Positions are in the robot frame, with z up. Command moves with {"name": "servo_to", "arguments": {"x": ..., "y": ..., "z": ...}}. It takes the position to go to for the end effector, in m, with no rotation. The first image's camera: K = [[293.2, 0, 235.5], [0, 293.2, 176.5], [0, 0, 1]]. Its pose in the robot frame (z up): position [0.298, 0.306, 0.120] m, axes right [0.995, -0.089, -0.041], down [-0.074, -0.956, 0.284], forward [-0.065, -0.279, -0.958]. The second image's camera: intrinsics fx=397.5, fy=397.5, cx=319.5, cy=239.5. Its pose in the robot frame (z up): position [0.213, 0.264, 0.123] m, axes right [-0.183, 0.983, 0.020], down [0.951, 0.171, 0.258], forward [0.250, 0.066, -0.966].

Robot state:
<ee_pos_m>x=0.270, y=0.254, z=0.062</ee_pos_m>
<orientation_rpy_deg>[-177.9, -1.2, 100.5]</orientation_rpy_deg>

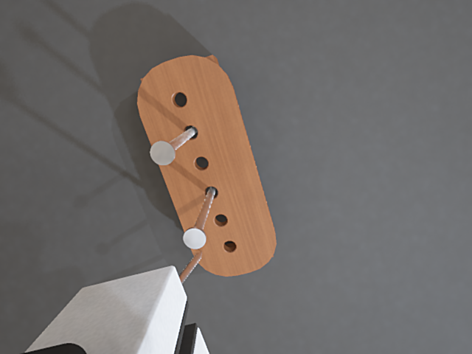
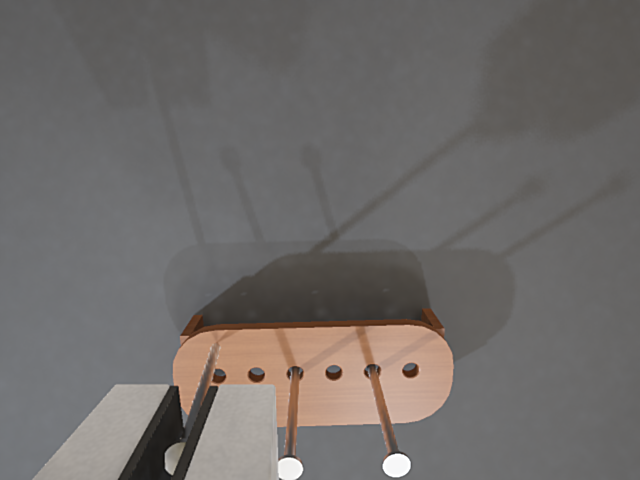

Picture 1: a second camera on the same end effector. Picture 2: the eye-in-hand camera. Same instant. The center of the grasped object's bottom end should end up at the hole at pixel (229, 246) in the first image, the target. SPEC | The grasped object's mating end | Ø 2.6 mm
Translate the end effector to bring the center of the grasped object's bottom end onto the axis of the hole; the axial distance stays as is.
{"name": "servo_to", "arguments": {"x": 0.281, "y": 0.255, "z": 0.062}}
